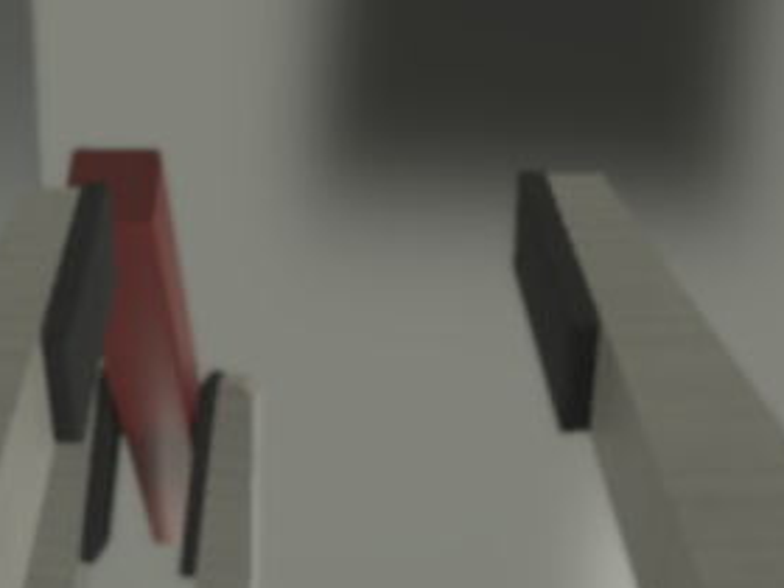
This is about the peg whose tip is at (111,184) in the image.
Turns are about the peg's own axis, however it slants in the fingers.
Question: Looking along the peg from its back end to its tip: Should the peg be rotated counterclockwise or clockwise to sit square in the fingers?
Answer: Counterclockwise
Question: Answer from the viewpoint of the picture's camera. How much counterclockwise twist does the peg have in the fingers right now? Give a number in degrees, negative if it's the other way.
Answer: 5.5
